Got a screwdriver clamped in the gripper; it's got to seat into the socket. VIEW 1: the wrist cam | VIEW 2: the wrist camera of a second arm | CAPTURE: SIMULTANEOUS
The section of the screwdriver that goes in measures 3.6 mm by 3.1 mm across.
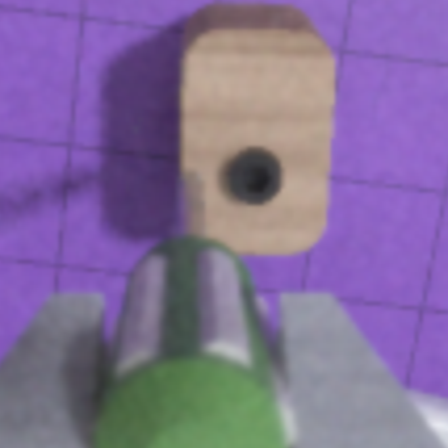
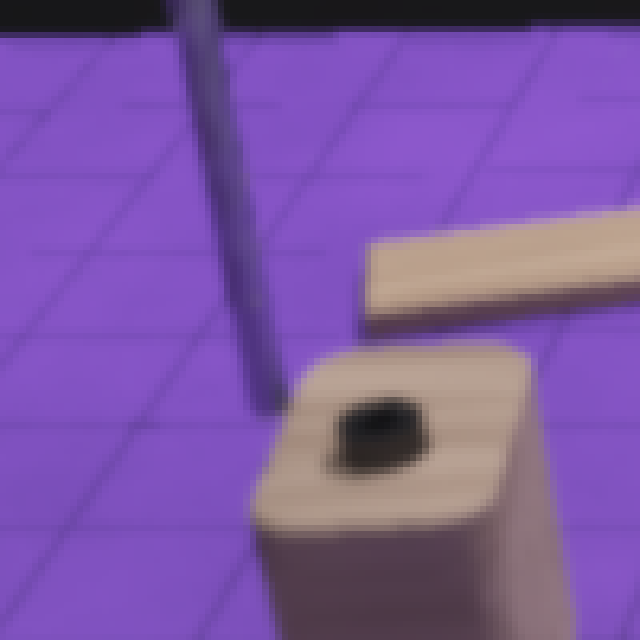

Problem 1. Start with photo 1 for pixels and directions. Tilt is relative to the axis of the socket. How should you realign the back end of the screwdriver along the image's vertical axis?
Tilt it down

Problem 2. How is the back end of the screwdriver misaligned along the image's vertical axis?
Tilted up

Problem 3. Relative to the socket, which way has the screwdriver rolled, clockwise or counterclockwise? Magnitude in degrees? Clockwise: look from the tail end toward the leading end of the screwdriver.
Hard to tell from this view: probably between 26 degrees clockwise and 12 degrees counterclockwise. A closer look or another angle would help.

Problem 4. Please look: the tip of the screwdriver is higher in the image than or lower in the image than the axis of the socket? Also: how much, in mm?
0.2 mm higher
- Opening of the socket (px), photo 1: [255, 179]
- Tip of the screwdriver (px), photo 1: [189, 179]
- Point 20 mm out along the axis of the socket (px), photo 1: [263, 221]
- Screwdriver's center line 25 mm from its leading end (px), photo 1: [189, 213]
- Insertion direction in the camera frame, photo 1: [0.00, -0.34, 0.94]
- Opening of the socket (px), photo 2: [379, 419]
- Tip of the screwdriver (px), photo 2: [269, 411]
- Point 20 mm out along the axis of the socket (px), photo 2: [335, 206]
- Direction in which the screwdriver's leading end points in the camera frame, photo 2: [0.05, 0.89, 0.45]
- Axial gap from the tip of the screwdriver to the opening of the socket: 1.3 mm
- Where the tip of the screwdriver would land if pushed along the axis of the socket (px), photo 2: [273, 425]
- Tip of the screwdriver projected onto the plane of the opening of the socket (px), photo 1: [189, 177]
